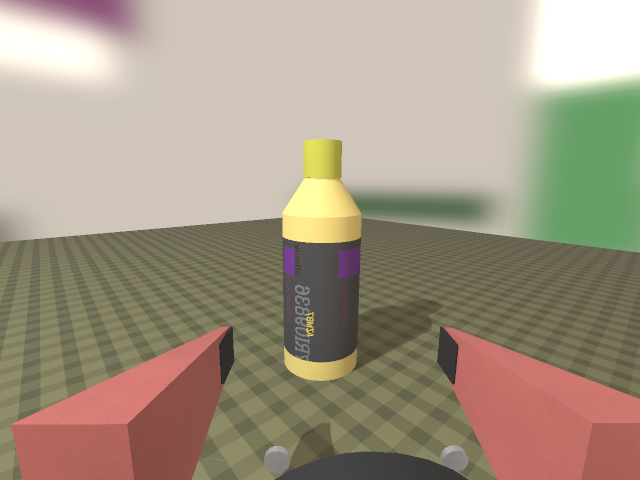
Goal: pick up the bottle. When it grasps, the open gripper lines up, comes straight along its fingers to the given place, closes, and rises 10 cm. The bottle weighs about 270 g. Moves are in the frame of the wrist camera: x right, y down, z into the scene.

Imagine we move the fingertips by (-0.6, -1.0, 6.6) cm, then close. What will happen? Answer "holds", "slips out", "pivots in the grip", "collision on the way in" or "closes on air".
closes on air
